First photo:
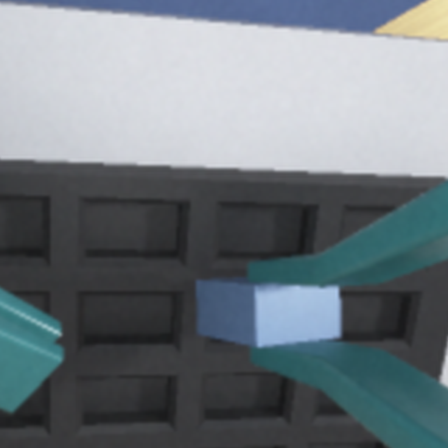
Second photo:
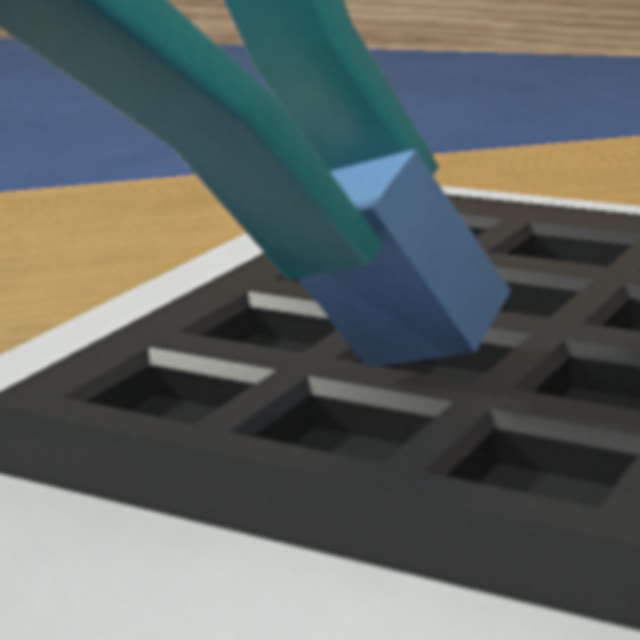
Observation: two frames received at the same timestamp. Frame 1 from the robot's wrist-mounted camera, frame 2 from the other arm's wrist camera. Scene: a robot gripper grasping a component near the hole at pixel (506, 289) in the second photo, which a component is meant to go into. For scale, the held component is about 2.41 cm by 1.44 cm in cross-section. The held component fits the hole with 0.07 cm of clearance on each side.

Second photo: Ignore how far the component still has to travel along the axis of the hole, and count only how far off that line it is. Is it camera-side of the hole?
Yes.
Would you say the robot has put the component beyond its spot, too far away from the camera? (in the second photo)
No
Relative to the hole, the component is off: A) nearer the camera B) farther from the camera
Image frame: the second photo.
A
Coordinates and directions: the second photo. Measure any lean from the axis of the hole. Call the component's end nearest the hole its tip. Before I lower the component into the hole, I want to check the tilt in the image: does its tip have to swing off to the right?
No
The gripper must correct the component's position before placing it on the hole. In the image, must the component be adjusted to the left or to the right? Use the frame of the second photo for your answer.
To the right
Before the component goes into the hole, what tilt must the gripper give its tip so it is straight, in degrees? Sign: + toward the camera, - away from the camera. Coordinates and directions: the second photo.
+8°
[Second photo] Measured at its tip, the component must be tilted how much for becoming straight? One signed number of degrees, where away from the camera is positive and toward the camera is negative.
-8°
